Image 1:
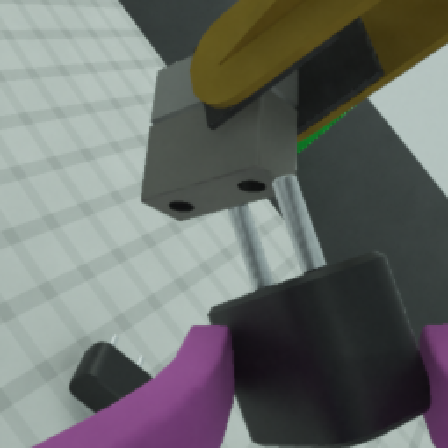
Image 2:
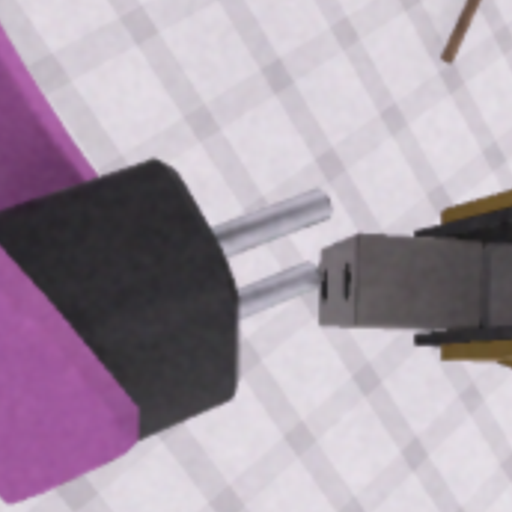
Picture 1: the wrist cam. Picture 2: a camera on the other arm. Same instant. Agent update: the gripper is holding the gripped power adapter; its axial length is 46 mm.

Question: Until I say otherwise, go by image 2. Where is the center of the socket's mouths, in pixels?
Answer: (335, 283)
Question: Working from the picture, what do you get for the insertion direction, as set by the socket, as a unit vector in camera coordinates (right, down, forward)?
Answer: [0.95, 0.02, 0.32]
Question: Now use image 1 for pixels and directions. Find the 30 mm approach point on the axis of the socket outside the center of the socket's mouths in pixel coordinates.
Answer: (206, 340)
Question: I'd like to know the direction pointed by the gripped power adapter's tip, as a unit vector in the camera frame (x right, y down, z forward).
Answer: [-0.32, -0.91, 0.25]
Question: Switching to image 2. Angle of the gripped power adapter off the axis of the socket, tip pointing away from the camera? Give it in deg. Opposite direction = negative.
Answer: 9
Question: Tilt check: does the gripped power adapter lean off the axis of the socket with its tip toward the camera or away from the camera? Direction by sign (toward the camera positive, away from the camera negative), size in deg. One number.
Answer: -9
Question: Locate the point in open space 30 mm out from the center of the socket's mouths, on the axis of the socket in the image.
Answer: (127, 273)
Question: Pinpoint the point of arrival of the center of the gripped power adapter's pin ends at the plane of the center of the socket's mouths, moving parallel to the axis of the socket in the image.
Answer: (355, 241)
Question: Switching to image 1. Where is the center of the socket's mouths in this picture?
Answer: (215, 197)
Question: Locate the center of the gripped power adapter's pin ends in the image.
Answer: (258, 192)
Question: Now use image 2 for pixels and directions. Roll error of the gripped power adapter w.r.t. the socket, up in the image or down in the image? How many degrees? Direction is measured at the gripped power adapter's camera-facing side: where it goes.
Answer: Up, 27°
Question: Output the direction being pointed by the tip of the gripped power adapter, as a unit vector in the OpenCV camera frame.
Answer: [0.83, -0.41, 0.38]
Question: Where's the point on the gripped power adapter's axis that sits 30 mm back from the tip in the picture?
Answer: (110, 322)
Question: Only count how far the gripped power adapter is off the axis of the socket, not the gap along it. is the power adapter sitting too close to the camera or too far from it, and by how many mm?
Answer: too close to the camera, 15.1 mm
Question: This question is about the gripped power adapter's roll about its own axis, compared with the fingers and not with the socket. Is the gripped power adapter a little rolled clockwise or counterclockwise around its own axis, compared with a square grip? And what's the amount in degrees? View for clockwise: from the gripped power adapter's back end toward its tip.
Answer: Clockwise, 32°
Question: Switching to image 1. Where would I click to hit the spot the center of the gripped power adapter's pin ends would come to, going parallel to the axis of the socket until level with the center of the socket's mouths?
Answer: (259, 169)
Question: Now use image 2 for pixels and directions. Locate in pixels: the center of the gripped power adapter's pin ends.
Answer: (321, 239)
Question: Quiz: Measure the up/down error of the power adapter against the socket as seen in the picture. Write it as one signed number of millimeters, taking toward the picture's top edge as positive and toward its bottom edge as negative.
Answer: +6.3 mm
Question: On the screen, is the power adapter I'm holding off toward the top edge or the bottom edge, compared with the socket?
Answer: top
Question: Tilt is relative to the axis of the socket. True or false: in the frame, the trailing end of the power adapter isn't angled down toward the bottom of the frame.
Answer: False
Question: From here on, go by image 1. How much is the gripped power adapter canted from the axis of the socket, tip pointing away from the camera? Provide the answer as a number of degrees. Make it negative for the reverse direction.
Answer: -15
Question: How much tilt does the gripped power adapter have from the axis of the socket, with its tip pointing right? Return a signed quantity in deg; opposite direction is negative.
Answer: -21
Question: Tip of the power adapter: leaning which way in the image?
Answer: Left
